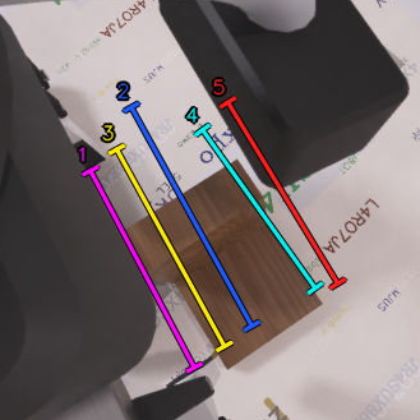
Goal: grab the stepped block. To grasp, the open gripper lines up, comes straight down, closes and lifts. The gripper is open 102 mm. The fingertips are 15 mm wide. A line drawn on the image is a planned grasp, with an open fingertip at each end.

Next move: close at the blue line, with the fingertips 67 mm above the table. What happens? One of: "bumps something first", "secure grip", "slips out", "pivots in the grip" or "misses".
misses
